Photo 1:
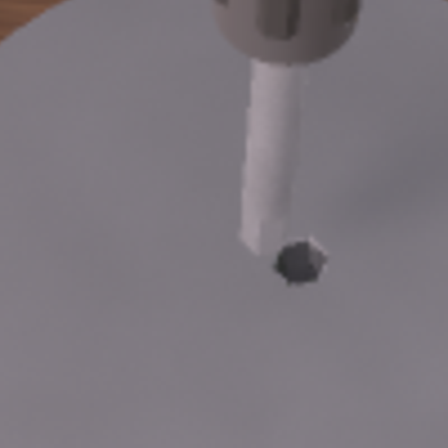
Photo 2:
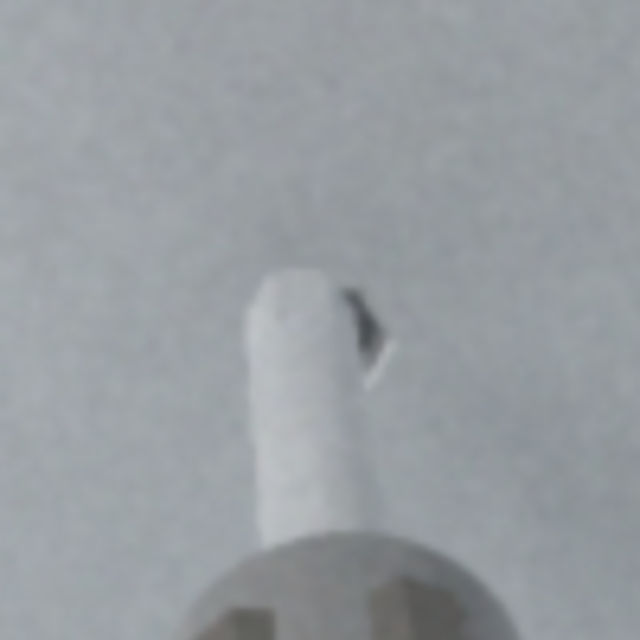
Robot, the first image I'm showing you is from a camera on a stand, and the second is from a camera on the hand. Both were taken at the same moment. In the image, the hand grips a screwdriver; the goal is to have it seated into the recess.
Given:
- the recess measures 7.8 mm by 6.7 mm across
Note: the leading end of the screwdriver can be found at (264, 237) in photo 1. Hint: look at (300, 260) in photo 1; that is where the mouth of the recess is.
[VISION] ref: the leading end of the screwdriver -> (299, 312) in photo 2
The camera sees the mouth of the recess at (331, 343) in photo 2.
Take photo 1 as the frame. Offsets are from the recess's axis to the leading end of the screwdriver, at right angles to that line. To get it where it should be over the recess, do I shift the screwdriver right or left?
right

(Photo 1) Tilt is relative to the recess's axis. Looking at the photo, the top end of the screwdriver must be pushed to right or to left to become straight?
left

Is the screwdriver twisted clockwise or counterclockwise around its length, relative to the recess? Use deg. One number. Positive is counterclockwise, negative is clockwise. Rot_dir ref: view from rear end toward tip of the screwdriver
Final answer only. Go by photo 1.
+1
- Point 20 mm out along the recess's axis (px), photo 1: (288, 187)
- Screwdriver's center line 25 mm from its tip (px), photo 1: (273, 141)
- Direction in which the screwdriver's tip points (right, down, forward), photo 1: [-0.14, 0.58, 0.80]
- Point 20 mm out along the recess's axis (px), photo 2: (332, 416)
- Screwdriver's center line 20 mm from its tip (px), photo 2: (312, 426)
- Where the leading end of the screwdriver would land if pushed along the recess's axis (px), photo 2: (299, 286)
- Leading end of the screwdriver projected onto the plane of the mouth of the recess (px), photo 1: (269, 266)

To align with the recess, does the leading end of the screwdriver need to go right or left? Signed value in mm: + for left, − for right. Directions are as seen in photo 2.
-2.1

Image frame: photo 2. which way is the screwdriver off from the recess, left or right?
left

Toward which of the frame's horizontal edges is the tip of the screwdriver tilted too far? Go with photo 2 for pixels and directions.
Toward the top edge

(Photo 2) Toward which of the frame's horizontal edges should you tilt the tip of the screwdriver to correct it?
Toward the bottom edge
